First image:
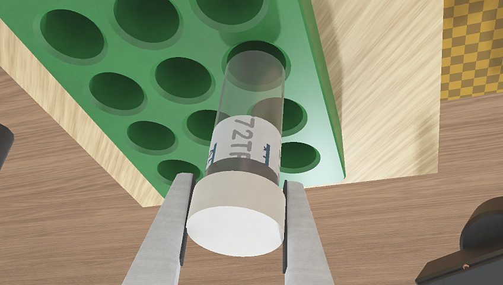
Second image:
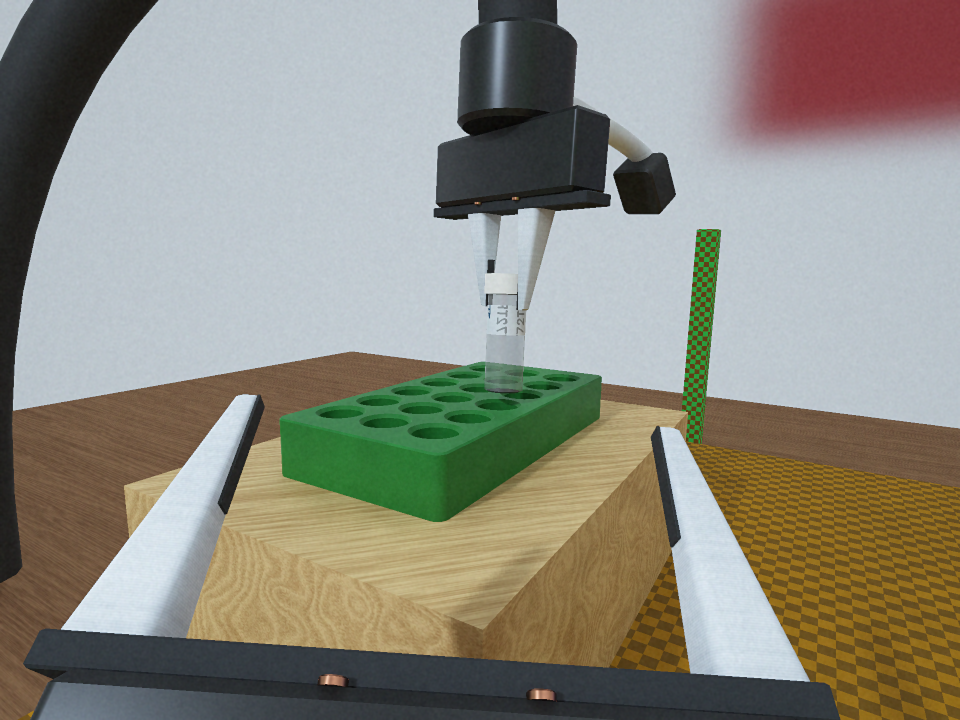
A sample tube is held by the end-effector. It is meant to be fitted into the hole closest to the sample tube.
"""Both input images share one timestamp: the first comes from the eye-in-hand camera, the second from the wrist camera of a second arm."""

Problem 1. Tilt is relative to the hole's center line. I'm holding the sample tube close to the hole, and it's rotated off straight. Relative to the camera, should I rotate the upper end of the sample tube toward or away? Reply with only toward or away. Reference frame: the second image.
toward
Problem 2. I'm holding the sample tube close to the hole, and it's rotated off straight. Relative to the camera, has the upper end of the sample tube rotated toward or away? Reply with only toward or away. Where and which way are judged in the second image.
away
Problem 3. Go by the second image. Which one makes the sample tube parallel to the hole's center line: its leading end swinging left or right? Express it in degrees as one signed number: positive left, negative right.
-1
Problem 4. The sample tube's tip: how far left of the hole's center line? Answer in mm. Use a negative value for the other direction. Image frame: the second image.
-3
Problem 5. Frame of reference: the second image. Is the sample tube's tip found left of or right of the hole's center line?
Right
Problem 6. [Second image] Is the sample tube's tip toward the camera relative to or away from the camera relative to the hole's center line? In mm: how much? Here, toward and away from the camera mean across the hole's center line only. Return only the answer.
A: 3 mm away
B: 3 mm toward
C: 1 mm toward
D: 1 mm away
A
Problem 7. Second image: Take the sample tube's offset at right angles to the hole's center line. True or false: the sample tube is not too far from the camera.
False
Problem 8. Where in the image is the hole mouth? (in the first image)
(256, 67)
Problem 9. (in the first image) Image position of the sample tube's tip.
(255, 73)
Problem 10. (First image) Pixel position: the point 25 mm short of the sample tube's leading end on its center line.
(249, 119)
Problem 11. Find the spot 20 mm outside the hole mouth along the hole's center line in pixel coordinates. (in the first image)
(253, 103)
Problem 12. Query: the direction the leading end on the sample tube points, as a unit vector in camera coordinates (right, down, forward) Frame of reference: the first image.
[0.09, -0.75, 0.66]
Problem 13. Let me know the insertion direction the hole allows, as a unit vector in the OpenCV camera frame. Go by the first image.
[0.05, -0.79, 0.61]
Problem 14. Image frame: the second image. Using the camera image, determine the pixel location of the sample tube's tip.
(503, 390)
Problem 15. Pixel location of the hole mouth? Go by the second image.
(497, 404)
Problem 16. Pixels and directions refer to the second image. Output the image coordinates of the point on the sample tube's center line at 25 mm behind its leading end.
(505, 350)
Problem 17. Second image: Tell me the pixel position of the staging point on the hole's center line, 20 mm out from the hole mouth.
(498, 372)
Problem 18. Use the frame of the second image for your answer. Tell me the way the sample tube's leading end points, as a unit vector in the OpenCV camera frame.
[-0.04, 0.99, 0.11]
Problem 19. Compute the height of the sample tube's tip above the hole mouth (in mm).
8
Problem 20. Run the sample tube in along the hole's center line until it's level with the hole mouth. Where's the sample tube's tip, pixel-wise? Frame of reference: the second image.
(502, 403)
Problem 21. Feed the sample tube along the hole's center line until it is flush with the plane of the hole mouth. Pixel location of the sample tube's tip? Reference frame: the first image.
(256, 59)
